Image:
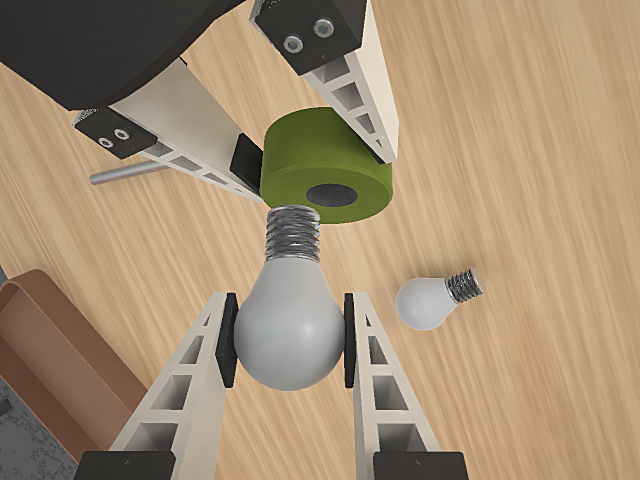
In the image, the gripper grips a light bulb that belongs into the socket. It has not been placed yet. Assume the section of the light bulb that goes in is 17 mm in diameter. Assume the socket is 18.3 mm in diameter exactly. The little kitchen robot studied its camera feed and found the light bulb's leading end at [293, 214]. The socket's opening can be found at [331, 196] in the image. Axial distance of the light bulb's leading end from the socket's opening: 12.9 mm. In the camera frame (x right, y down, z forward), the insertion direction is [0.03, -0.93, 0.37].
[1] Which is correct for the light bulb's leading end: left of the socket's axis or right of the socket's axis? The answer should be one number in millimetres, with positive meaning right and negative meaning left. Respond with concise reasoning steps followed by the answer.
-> Leading end at [293, 214], socket at [331, 196]
Gap along the axis ≈ 12.9 mm
Pushed straight in, it lands at [295, 178]
Its miss has a component of 36.4 px left
Scale that way ≈ 2.98 px/mm
Offset = 36.4 / 2.98 = 12.2 mm
=> -12.2
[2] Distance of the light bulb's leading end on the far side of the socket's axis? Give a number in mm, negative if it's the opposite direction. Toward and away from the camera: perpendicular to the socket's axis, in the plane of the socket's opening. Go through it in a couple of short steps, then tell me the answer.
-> Leading end at [293, 214], socket at [331, 196]
Gap along the axis ≈ 12.9 mm
Pushed straight in, it lands at [295, 178]
Its miss has a component of 16.1 px toward the camera
Scale that way ≈ 1.39 px/mm
Offset = 16.1 / 1.39 = 11.6 mm
=> -11.6
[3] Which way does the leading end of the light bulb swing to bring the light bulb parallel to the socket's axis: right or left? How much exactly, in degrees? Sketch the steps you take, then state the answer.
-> Leading end at [293, 214]
50 mm back along its center line: [288, 382]
If it were straight, that would be at [283, 382]
The difference has a component of 5.1 px right
At about 3.68 px/mm, that's 5.1 / 3.68 = 1.4 mm
Its rear end leans asin(1.4 / 50) = 2° that way, so its leading end points left
=> 2° right
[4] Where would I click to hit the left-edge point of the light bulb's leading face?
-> [269, 214]
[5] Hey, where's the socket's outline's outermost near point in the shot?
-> [333, 183]
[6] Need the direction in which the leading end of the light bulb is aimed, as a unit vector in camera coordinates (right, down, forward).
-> [0.00, -0.93, 0.37]
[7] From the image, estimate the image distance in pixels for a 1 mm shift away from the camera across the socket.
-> 1.3
